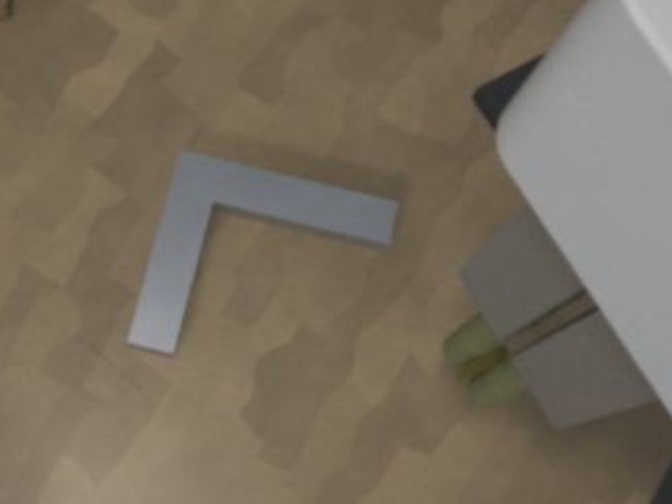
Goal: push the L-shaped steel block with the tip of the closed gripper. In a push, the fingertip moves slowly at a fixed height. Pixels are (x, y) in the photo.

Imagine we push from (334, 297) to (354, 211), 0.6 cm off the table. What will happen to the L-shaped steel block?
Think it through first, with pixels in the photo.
In the photo, it goes mostly up.
The center of mass is at (236, 231).
The push's line passes right of the center of mass.
Pushing up, right of the center of mass, turns it counterclockwise.
Answer: It slides, and turns counterclockwise by about 20° (seen from above).
